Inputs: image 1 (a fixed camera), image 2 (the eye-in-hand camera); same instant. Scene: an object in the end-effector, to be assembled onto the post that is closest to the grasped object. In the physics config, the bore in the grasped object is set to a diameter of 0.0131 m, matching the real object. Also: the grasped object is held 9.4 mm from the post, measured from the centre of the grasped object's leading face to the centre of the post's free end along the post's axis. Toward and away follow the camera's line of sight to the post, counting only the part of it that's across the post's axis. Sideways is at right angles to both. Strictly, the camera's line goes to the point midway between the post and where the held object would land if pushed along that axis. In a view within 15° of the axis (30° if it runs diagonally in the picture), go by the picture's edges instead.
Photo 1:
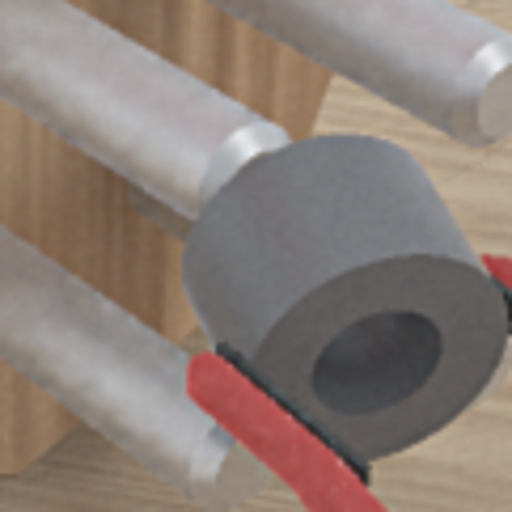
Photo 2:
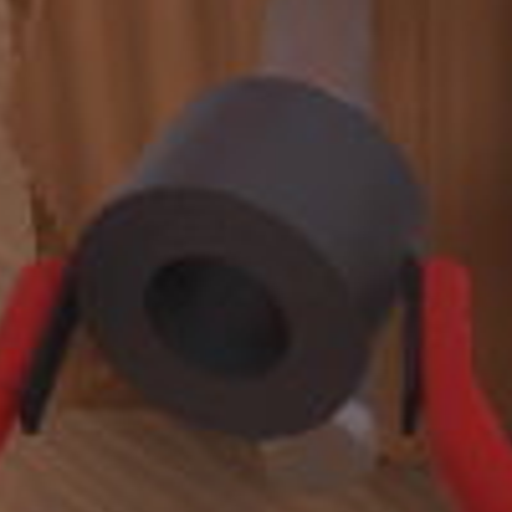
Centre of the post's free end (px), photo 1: [259, 189]
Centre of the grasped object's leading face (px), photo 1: [308, 238]
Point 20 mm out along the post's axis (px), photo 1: [393, 270]
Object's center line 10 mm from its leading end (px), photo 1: [344, 304]
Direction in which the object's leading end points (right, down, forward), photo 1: [-0.26, -0.63, 0.73]
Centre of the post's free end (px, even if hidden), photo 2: [309, 155]
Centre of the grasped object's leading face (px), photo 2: [290, 201]
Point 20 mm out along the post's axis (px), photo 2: [304, 238]
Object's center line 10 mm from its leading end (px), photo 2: [252, 262]
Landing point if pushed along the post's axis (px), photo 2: [293, 164]
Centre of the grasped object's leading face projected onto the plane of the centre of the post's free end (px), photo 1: [247, 200]

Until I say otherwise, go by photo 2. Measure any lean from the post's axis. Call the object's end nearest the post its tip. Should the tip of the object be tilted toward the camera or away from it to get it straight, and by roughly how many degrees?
Away from the camera, 13.5°

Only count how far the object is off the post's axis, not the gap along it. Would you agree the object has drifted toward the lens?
No

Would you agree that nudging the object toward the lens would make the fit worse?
No

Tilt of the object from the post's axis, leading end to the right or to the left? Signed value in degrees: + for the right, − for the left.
+17.1

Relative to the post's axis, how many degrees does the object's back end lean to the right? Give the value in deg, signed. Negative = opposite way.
-17.1
